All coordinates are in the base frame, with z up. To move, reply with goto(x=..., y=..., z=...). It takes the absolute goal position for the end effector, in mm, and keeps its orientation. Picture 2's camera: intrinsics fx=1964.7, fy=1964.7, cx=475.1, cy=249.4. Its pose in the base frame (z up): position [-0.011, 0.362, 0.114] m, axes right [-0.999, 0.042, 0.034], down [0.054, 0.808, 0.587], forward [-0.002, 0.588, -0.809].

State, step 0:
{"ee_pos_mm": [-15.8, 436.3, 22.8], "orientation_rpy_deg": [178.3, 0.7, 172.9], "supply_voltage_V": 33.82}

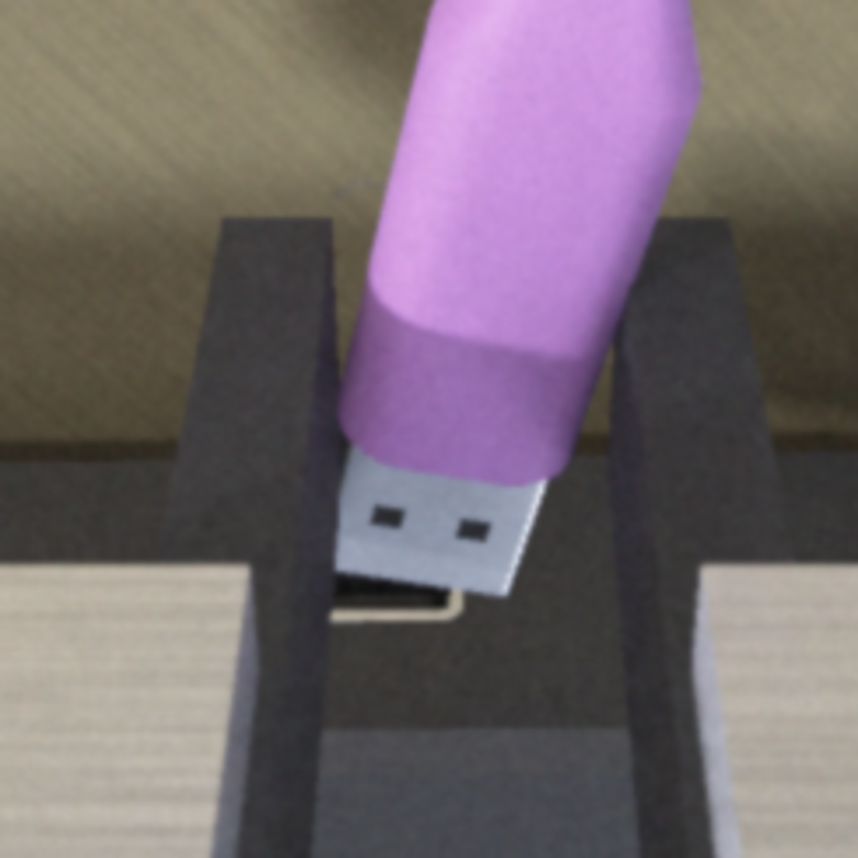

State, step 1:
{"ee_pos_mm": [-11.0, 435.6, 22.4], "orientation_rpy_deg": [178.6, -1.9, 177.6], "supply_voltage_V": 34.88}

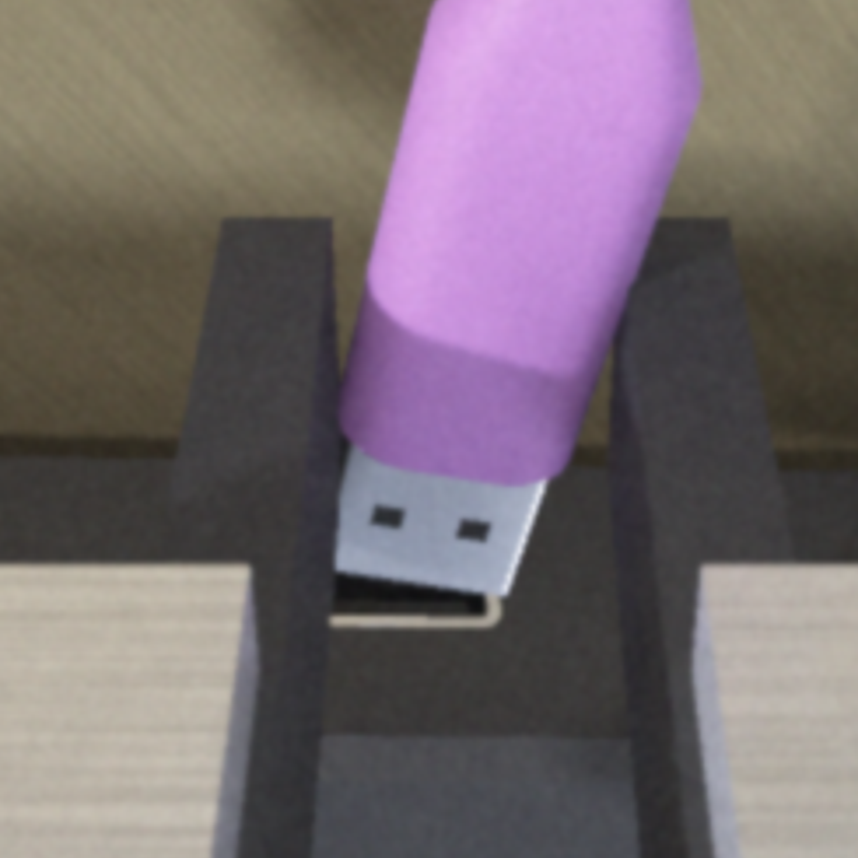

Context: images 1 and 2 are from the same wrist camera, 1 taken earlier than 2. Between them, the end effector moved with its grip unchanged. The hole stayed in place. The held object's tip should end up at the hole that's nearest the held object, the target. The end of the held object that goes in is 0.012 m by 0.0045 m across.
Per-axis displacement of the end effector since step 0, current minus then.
[4.8, -0.7, -0.4]

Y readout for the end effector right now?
435.6 mm

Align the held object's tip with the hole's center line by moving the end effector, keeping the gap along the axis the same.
goto(x=-10.4, y=435.5, z=14.8)
